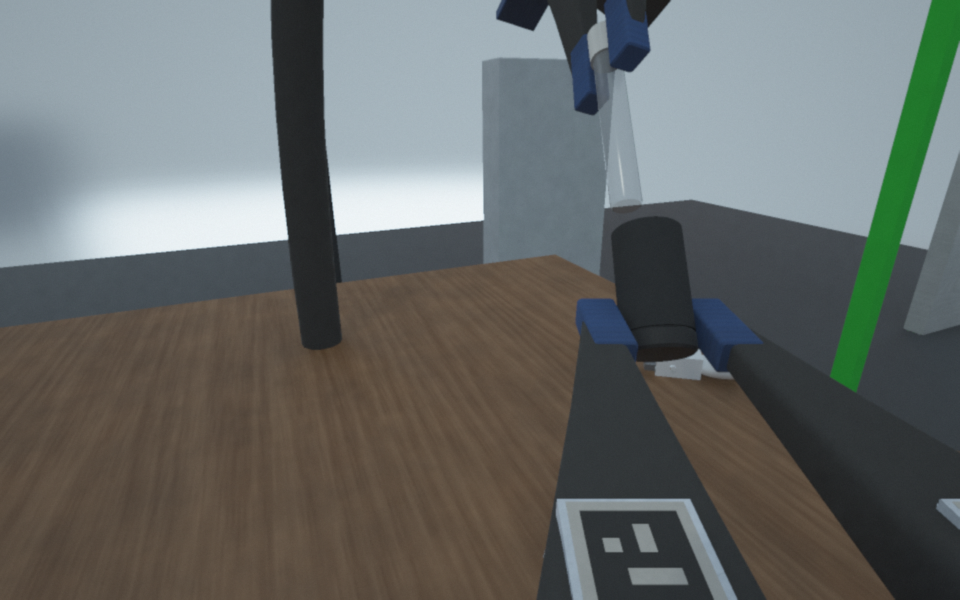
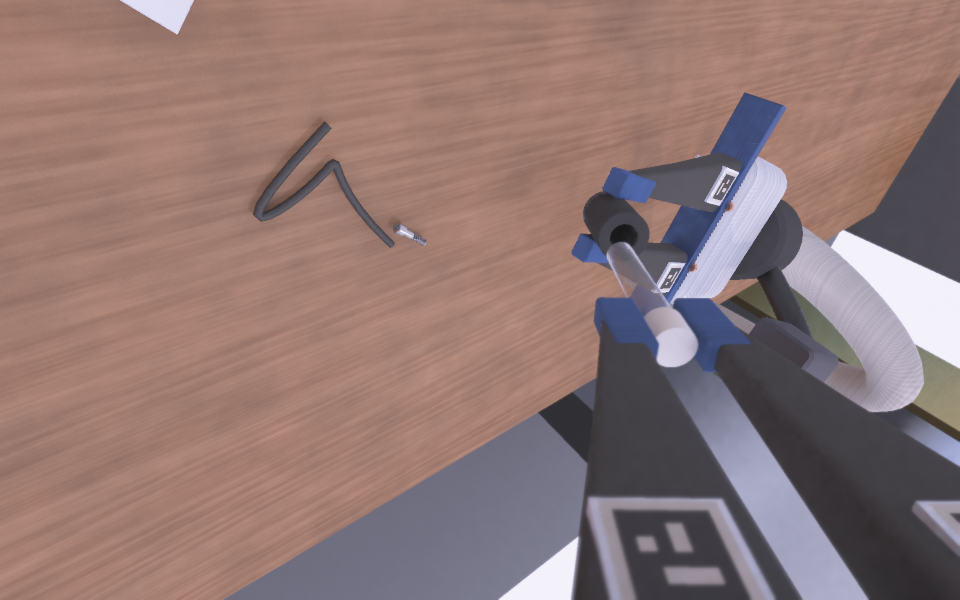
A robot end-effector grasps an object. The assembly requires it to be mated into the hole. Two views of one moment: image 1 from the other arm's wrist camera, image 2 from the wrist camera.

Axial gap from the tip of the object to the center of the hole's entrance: 8.7 mm
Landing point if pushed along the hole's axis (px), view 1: [629, 235]
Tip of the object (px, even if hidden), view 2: [619, 253]
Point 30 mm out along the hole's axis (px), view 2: [647, 269]
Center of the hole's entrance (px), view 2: [623, 237]
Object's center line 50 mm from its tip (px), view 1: [607, 61]
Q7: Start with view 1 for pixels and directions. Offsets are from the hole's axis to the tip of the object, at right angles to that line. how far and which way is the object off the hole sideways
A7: 4.2 mm left
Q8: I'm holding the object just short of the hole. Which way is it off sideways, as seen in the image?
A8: Left.
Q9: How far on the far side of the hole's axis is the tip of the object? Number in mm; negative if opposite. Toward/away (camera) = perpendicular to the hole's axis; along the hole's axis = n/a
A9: +0.8
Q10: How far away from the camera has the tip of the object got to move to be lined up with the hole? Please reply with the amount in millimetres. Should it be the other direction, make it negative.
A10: -0.8
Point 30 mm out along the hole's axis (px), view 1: [634, 135]
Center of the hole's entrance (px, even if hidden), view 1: [645, 231]
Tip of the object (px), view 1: [626, 206]
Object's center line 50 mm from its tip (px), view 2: [661, 325]
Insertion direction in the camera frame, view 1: [0.00, 0.95, -0.32]
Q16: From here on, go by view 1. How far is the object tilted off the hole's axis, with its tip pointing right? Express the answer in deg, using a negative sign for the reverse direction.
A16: +1
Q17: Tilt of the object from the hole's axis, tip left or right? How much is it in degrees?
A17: Right, 1 deg
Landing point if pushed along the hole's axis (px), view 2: [613, 244]
